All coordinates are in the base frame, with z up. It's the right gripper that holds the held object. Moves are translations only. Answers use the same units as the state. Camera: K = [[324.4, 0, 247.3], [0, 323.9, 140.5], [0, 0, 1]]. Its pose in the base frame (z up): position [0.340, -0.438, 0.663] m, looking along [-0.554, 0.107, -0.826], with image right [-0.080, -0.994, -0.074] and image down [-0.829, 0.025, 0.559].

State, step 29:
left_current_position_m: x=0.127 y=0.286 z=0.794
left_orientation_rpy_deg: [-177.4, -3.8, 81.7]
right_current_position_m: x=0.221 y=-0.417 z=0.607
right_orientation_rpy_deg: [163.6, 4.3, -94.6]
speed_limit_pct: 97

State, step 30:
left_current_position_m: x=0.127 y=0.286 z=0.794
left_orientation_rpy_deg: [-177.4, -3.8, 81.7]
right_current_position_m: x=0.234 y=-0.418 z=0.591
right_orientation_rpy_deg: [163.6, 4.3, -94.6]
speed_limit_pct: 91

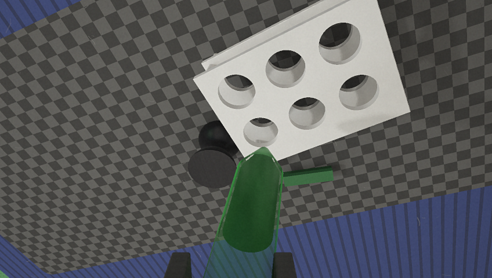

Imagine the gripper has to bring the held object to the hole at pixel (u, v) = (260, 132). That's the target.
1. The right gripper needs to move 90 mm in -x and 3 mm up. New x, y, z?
x=0.144 y=-0.418 z=0.594
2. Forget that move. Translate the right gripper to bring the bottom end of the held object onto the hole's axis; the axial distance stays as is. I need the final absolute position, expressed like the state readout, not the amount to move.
x=0.219 y=-0.413 z=0.591
